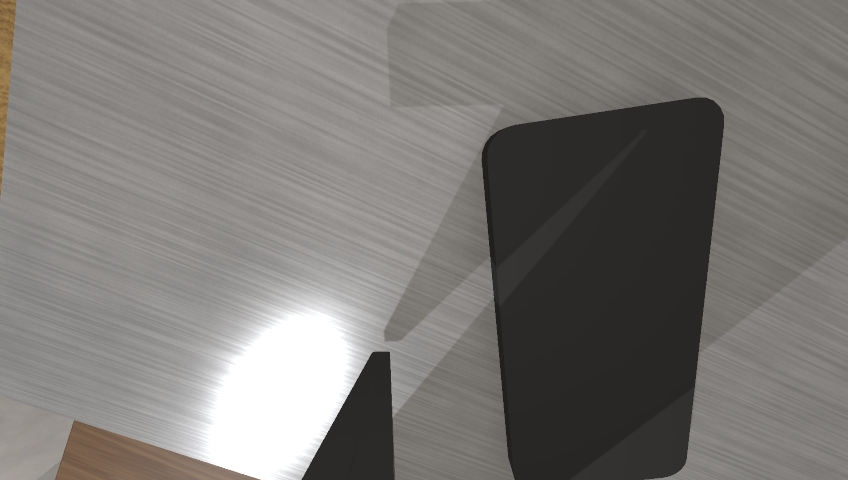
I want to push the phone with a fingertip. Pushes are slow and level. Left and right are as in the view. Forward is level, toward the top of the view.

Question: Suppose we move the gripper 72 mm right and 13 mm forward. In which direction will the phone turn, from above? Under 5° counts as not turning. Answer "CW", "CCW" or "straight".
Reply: straight

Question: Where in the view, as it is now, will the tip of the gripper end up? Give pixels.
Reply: (558, 328)

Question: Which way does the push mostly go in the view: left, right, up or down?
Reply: right

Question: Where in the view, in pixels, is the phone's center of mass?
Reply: (594, 324)

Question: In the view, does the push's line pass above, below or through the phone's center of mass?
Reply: Through it

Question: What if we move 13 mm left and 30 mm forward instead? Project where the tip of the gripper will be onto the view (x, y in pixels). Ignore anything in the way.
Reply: (346, 289)
